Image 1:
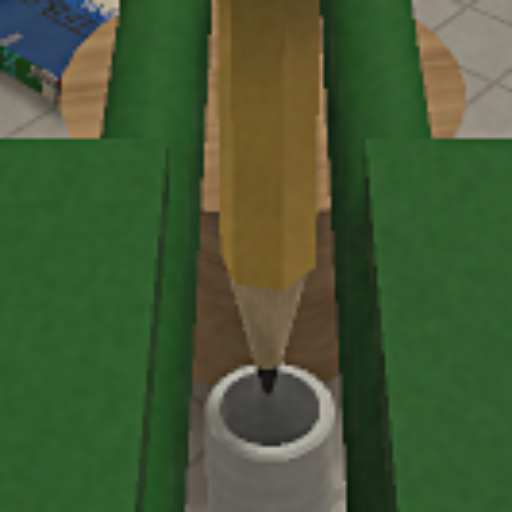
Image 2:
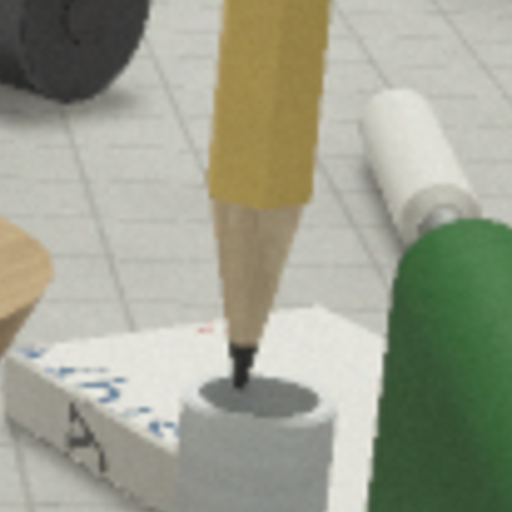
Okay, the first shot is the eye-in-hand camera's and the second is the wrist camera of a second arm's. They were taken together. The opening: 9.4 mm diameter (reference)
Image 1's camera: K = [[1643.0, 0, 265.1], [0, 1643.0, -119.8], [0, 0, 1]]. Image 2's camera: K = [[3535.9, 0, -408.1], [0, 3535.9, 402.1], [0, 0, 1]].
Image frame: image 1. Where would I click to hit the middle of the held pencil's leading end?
[267, 390]

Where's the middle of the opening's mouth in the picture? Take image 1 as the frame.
[269, 407]

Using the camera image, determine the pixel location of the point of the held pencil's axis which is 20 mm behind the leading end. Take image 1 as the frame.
[267, 223]

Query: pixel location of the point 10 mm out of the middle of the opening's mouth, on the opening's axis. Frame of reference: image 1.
[270, 326]

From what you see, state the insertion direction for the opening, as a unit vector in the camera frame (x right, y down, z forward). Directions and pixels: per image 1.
[0.00, 0.88, 0.47]

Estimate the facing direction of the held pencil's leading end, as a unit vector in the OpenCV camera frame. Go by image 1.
[0.00, 0.88, 0.47]

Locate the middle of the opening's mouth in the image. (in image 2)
[260, 396]

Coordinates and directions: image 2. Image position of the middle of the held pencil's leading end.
[239, 387]

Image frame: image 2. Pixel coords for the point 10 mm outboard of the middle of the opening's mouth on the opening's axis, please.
[271, 273]

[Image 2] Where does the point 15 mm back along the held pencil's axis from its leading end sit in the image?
[257, 203]

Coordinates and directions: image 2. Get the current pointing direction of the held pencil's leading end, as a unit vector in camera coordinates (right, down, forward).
[-0.03, 0.94, 0.35]

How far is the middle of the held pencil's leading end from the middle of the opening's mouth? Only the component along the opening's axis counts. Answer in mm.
0.2 mm

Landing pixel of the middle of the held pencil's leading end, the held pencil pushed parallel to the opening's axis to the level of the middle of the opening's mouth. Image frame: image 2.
[239, 389]

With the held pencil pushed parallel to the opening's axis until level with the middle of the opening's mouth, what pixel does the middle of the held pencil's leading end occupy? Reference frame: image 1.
[267, 391]

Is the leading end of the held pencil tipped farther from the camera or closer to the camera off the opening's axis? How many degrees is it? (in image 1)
0.0°

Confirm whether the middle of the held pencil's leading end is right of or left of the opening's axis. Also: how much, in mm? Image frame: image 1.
0.2 mm left

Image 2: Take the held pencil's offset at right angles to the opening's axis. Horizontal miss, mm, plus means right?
-1.6 mm

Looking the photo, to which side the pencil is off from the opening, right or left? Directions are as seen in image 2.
Left

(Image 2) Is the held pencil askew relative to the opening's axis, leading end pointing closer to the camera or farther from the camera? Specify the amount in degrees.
0.0°
